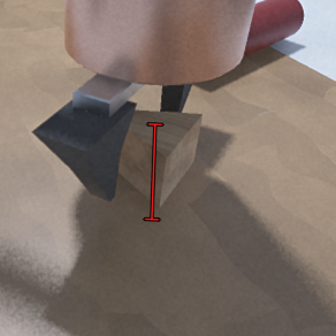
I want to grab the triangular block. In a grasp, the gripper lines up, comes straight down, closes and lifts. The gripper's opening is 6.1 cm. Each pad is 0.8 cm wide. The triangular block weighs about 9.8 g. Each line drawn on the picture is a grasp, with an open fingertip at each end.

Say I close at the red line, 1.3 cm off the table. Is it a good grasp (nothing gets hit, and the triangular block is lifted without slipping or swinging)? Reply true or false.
true
